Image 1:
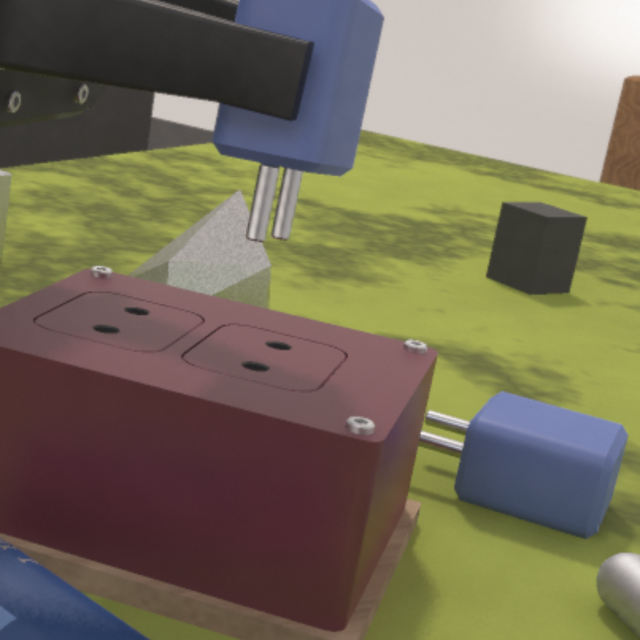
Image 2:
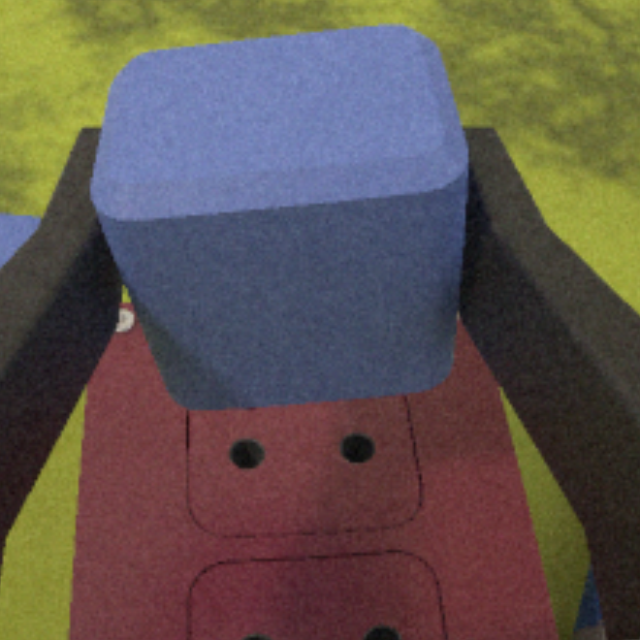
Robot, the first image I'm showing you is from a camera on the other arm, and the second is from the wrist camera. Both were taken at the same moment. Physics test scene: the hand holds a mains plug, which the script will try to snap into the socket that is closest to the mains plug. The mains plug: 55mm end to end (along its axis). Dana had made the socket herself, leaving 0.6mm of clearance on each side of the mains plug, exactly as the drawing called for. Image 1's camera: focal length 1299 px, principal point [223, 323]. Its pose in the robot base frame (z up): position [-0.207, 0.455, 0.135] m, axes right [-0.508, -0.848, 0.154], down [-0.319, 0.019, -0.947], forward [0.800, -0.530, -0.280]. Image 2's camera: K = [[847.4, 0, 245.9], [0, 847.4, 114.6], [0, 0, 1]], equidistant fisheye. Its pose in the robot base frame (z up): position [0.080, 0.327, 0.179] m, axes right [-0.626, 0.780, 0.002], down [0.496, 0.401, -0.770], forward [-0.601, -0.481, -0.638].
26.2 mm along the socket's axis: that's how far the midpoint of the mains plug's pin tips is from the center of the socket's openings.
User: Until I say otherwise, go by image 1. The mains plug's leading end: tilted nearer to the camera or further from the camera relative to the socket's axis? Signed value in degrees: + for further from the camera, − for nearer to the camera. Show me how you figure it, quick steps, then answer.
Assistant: If it were straight, the mains plug would be seen about 78° from end-on
It's seen about 86° from end-on
Its top leans 86 - 78 = 8° further from the camera, so its leading end points nearer to the camera
Answer: -8
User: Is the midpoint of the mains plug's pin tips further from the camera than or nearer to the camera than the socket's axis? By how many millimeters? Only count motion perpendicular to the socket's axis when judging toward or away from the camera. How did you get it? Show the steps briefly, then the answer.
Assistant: Image 1: leading end at [267, 239], socket at [267, 355]
Image 2: leading end at [316, 394], socket at [302, 451]
Let g be the gap along the axis, d the offset away from image 1's camera, and s the offset to the right in image 1
s ≈ -4.3 mm
In image 1 it looks 25.2 mm out along the axis: 0.95 g + 0.3 d = 25.2
In image 2 it looks 1.0 mm across the axis (right is positive): -0.91 d - 0.41 s = 1.0
Solving: g = 26.3 mm, d = 0.8 mm
Answer: 0.8 mm further
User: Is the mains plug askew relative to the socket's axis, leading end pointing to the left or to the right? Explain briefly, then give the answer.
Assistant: Leading end at [267, 239]
50 mm back along its center line: [313, 12]
If it were straight, that would be at [306, 10]
The difference has a component of 7.0 px to the right
At about 4.71 px/mm, that's 7.0 / 4.71 = 1.5 mm
Its top leans asin(1.5 / 50) = 2° that way, so its leading end points to the left
Answer: left
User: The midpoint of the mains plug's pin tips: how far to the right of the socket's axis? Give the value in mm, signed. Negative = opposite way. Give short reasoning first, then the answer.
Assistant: Leading end at [267, 239], socket at [267, 355]
Gap along the axis ≈ 26.2 mm
Pushed straight in, it lands at [248, 351]
Its miss has a component of 19.0 px to the left
Scale that way ≈ 4.43 px/mm
Offset = 19.0 / 4.43 = 4.3 mm
Answer: -4.3
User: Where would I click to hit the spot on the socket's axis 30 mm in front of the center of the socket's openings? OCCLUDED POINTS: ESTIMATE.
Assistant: [289, 227]
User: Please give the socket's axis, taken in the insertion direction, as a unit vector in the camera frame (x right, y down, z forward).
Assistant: [-0.15, 0.95, 0.28]
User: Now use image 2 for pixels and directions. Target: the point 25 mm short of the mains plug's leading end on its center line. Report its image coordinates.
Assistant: [301, 289]
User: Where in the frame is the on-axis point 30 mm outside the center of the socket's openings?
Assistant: [314, 354]
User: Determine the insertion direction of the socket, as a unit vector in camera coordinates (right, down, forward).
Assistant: [0.00, 0.77, 0.64]
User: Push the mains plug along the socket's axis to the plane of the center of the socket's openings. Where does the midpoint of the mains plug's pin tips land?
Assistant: [305, 473]
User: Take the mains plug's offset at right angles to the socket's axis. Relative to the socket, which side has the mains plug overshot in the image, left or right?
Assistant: Right
